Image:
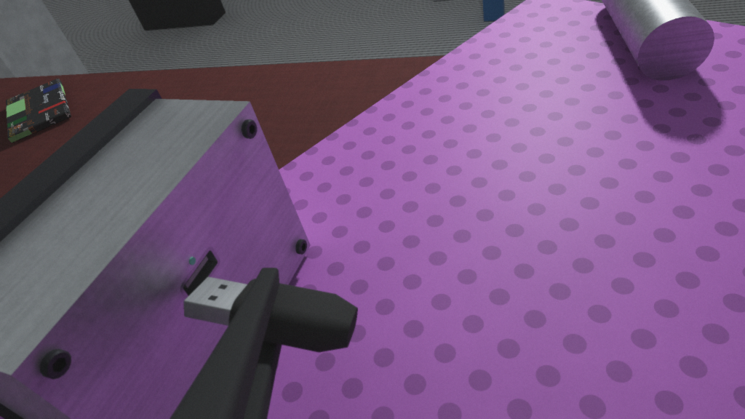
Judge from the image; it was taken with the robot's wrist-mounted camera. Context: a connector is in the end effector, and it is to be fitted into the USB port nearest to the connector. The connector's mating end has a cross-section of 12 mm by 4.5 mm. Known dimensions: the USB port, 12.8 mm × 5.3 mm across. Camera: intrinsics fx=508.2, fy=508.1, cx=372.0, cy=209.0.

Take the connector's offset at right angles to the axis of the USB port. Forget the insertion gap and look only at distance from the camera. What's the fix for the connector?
Move it away from the camera.
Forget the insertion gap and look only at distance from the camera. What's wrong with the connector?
Too close to the camera.
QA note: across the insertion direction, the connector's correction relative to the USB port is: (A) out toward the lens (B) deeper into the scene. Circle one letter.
B
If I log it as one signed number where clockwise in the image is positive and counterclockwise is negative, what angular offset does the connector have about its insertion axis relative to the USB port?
25°
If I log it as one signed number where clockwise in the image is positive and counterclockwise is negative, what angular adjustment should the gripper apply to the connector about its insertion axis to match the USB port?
-25°
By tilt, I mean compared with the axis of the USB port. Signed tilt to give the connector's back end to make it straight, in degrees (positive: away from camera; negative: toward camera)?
-15°
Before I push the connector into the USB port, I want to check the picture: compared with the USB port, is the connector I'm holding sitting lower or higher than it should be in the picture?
lower
